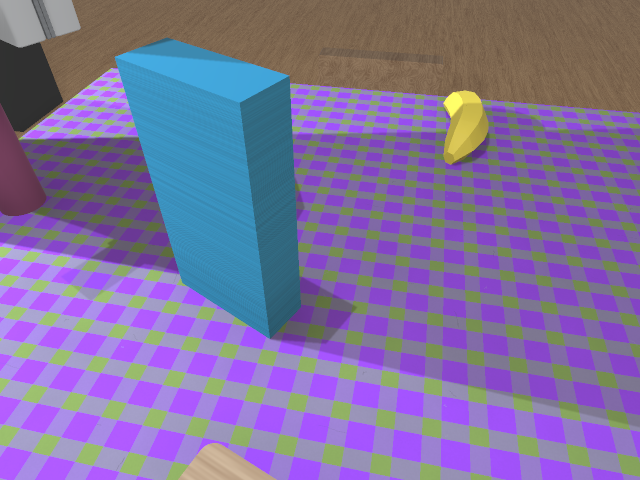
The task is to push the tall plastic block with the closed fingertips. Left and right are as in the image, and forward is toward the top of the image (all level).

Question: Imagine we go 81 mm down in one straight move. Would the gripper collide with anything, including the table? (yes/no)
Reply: no
